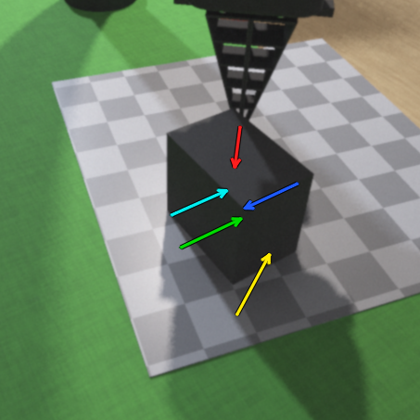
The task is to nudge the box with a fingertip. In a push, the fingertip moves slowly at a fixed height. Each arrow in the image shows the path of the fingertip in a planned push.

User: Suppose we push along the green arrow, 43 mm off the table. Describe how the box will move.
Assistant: It slides, and turns counterclockwise by about 20° (seen from above).
